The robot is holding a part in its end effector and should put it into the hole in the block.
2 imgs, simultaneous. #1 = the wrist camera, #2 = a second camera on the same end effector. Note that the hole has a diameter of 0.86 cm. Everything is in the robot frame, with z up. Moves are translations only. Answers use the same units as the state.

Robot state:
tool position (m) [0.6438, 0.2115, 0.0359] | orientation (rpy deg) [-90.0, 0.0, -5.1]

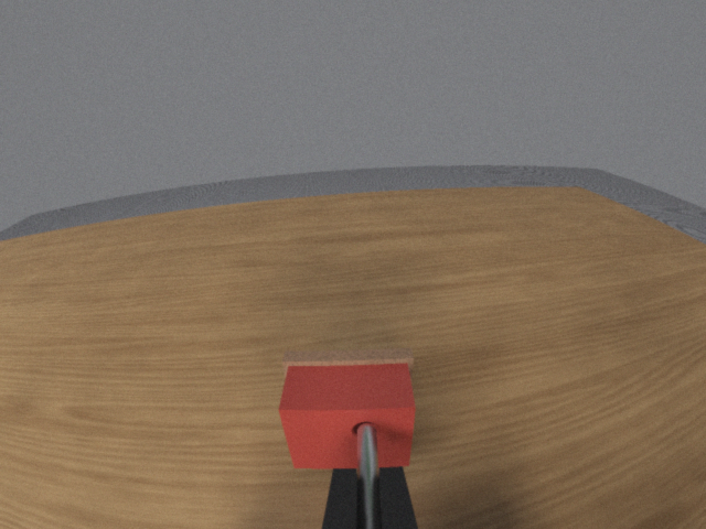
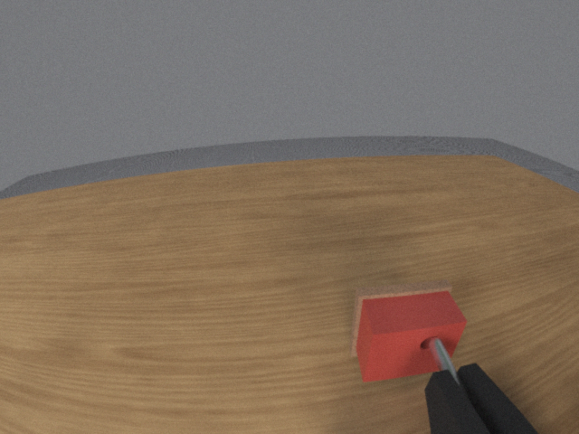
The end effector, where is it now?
[0.6438, 0.2115, 0.0359]
